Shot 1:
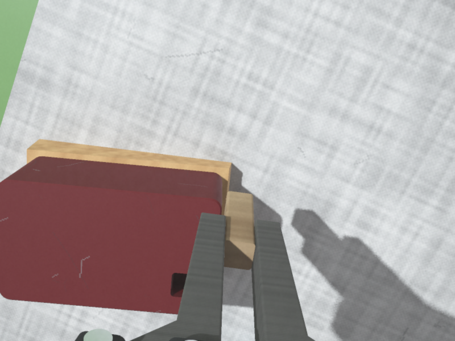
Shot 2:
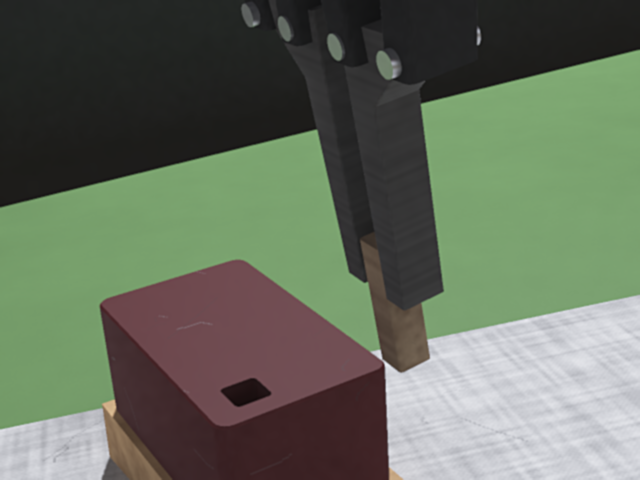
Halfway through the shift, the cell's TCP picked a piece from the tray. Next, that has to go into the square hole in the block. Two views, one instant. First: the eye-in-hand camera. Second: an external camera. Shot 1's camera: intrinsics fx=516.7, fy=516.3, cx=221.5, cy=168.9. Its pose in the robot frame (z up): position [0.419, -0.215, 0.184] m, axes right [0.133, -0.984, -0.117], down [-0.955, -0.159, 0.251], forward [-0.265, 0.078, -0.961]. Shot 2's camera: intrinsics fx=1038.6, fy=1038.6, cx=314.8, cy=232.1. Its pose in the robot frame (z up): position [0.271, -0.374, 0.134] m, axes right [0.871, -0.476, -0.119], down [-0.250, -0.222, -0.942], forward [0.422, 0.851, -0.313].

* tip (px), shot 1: (238, 204)
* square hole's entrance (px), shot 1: (184, 285)
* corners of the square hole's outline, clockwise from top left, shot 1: (172, 272), (198, 274), (196, 298), (170, 296)
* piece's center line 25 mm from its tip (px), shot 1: (237, 249)
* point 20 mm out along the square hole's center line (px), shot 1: (178, 320)
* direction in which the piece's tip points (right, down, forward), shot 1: [0.04, -0.38, 0.92]
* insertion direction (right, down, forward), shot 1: [0.00, -0.26, 0.96]
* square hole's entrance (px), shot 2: (245, 392)
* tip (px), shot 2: (406, 358)
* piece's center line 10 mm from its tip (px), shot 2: (398, 316)
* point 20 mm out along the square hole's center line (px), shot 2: (236, 304)
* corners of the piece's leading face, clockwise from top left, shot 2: (380, 358), (410, 343), (431, 358), (400, 373)
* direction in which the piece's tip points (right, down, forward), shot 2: [0.18, 0.88, 0.44]
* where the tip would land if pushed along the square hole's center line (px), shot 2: (406, 374)
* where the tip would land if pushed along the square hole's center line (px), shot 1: (238, 199)
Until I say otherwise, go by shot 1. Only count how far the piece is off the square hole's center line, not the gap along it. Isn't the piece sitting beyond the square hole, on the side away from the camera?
No
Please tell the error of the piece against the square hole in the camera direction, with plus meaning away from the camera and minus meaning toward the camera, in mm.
-29 mm
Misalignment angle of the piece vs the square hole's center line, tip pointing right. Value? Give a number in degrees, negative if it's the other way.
1
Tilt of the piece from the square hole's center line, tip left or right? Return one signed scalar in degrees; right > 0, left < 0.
1
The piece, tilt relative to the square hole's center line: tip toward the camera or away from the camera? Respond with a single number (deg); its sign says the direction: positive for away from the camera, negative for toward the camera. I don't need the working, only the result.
-7
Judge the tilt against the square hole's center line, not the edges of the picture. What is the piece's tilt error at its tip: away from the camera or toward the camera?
The tip is off by 7° toward the camera.
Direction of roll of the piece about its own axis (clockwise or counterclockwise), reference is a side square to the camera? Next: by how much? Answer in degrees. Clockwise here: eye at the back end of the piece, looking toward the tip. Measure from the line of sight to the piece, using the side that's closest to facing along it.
clockwise, 7 deg
